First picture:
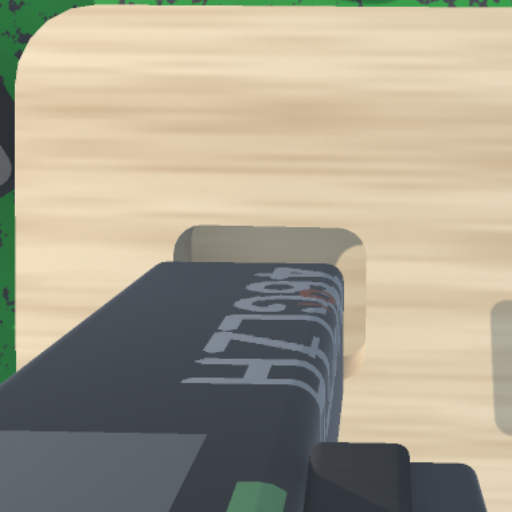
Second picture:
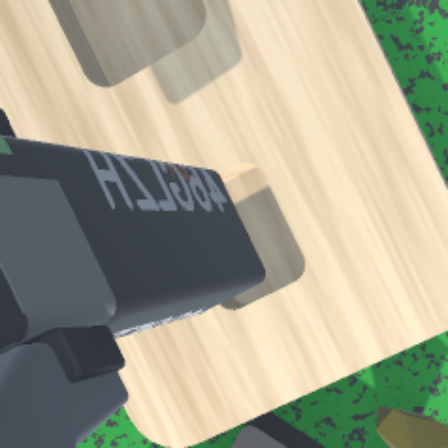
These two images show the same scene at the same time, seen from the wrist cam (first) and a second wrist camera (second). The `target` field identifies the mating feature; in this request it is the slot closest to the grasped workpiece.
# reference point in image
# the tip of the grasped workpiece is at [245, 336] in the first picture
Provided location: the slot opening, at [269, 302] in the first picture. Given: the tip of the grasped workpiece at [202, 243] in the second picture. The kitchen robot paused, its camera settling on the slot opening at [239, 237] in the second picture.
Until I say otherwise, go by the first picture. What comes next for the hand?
It's lined up and straight, so push it straight in.
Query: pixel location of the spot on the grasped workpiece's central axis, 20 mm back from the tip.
[219, 383]
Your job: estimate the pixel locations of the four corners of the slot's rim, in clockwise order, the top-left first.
[173, 224], [366, 228], [365, 381], [173, 375]
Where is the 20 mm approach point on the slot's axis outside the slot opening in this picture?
[247, 341]
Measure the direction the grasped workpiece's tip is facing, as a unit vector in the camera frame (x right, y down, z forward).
[0.03, -0.02, 1.00]
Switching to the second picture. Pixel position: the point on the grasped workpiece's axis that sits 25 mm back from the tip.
[146, 247]
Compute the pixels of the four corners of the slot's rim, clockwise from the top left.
[168, 202], [254, 155], [311, 273], [224, 316]
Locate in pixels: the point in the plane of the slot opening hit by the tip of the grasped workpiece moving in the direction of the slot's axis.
[235, 239]
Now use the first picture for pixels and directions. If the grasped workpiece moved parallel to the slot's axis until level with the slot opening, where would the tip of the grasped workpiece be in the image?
[269, 295]
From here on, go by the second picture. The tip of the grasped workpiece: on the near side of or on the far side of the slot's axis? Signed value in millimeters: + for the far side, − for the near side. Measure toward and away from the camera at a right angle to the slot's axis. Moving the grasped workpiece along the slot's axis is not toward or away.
1
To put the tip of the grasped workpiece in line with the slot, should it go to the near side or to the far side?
Near side
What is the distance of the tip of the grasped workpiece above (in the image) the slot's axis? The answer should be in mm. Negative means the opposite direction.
0
